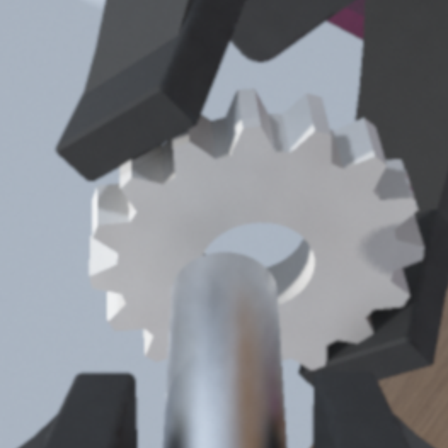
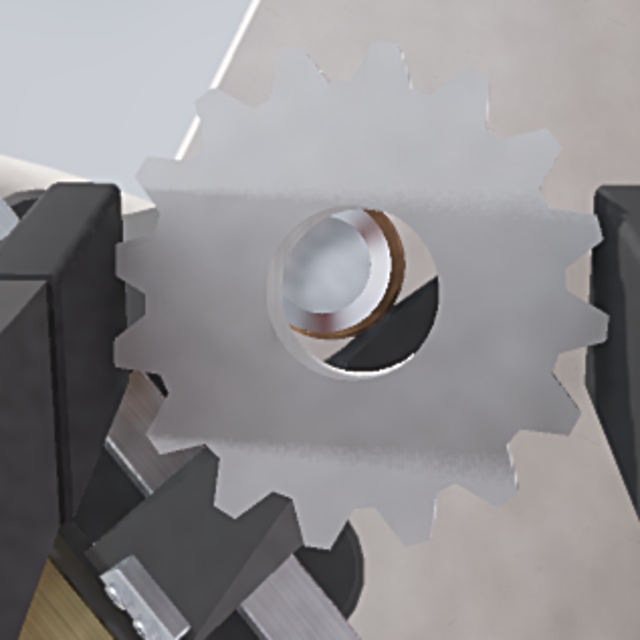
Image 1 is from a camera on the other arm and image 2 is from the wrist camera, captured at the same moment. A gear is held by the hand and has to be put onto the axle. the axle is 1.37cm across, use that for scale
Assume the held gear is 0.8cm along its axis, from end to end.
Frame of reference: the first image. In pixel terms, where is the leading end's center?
[256, 267]

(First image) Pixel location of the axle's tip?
[224, 285]

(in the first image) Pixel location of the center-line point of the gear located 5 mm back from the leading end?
[253, 243]

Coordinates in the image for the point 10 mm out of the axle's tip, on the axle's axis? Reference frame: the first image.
[224, 241]

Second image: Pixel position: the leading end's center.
[361, 290]

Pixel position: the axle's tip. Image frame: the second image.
[322, 264]

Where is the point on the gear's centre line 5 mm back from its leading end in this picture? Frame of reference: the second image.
[356, 291]

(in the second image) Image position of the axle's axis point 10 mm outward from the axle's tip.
[319, 264]

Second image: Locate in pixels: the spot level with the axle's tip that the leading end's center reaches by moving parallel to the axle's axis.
[361, 289]

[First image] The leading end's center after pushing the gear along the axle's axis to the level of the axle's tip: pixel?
[258, 294]

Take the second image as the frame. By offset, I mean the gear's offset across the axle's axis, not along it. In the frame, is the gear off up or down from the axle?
down

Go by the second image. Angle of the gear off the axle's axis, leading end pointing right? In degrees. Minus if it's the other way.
6

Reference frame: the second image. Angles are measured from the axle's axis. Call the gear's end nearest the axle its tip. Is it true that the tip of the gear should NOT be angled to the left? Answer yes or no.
no

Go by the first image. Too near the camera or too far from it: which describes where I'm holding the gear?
Too far from it.

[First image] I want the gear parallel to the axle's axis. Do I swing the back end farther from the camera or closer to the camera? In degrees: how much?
5° farther

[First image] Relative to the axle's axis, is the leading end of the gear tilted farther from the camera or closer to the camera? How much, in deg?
5° farther
